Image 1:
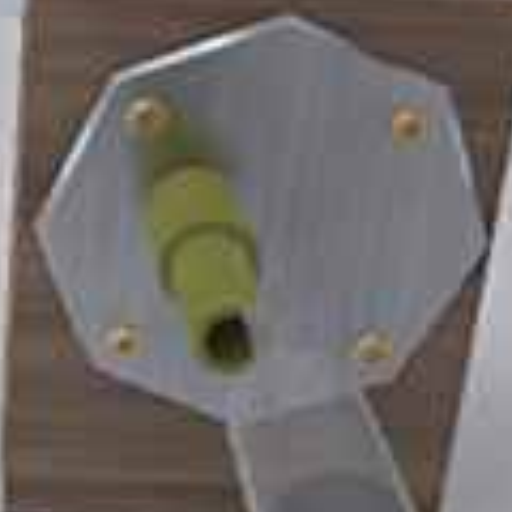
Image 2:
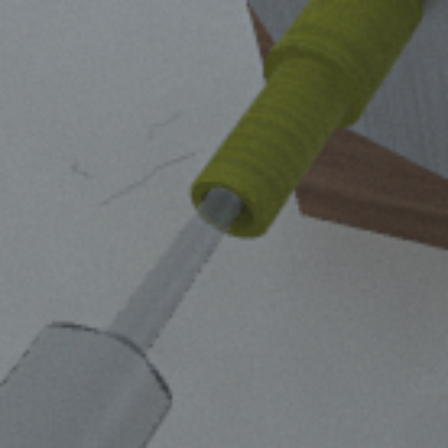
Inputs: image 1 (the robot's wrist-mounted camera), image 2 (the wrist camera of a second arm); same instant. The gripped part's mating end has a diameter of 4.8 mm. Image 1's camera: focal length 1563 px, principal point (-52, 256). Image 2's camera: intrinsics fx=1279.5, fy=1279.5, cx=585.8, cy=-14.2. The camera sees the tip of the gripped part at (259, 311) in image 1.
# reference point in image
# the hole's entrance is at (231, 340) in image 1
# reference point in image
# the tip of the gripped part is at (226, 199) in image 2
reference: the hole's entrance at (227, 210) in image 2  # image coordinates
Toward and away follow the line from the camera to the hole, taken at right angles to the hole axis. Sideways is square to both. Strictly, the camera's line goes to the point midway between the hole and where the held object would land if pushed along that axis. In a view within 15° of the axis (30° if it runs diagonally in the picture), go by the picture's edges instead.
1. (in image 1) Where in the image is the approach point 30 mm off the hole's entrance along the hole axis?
(270, 469)
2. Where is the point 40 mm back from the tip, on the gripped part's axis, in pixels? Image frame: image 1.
(322, 491)
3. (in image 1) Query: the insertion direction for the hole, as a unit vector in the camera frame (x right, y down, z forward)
[0.02, -0.42, 0.91]
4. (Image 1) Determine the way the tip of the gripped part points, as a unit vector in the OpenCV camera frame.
[0.02, -0.42, 0.91]
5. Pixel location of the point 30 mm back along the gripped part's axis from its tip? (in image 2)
(66, 426)
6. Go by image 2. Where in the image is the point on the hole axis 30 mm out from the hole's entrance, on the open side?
(75, 429)
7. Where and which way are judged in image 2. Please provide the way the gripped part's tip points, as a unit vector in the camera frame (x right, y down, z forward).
[0.30, -0.60, 0.74]
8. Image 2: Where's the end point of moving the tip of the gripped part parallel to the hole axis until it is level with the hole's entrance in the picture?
(237, 183)
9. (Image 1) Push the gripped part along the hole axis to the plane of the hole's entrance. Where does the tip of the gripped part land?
(256, 302)
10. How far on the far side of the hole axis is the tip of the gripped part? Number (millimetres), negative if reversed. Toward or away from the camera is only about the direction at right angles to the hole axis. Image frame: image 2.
-6
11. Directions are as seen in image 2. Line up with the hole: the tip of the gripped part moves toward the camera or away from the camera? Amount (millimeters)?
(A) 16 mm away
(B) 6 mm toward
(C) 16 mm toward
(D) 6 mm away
D
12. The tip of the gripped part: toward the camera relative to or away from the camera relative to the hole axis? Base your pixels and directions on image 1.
Toward
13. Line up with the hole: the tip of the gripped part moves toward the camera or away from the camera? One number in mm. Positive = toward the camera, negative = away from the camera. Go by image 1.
-4
